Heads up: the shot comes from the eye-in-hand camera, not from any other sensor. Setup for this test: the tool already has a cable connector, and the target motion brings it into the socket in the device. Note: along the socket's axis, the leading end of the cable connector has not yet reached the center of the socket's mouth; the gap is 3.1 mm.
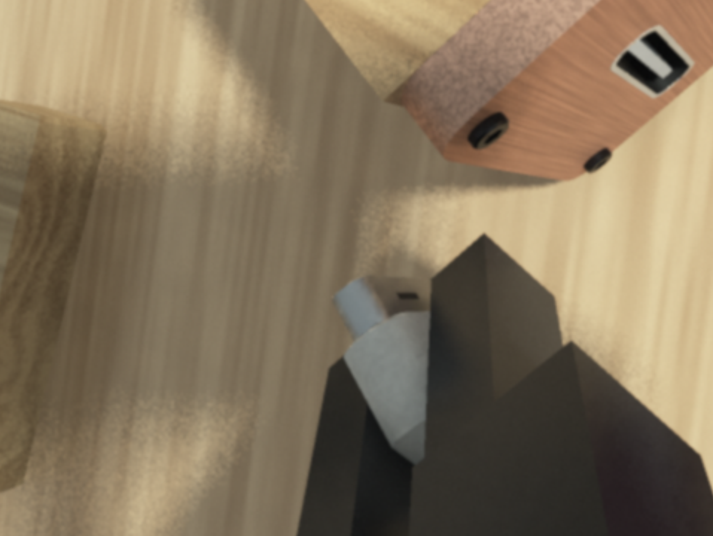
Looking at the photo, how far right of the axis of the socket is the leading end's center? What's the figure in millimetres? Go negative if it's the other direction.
-43
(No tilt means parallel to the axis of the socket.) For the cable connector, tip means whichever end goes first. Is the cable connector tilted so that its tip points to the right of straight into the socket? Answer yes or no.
yes
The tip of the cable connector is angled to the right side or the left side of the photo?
It is angled to the right side.
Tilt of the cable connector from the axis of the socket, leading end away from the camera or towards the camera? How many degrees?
Away, 6 deg
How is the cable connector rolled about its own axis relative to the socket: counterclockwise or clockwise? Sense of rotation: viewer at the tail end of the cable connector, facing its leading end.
Counterclockwise
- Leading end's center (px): [407, 289]
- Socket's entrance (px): [656, 65]
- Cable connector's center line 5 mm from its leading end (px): [426, 322]
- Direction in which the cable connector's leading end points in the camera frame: [-0.50, -0.79, 0.35]
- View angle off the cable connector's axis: 73 deg
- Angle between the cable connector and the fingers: 49 deg
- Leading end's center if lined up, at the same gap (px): [671, 83]
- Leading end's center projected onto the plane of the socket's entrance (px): [393, 270]
